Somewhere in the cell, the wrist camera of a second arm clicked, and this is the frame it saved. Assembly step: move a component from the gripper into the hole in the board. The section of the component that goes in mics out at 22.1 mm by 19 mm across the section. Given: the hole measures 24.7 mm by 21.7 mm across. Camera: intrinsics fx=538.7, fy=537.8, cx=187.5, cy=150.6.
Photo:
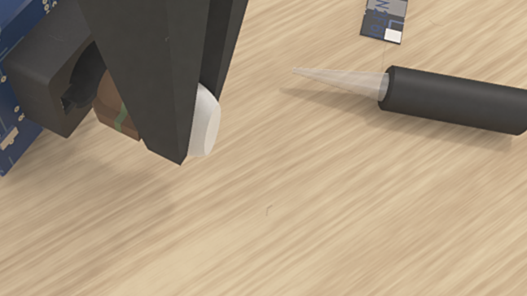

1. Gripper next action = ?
It's lined up and straight, so push it straight in.
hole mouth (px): (91, 73)
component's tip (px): (111, 82)
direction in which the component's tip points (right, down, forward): [-0.87, -0.43, 0.23]
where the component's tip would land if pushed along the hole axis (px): (91, 73)
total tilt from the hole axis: 0.2°
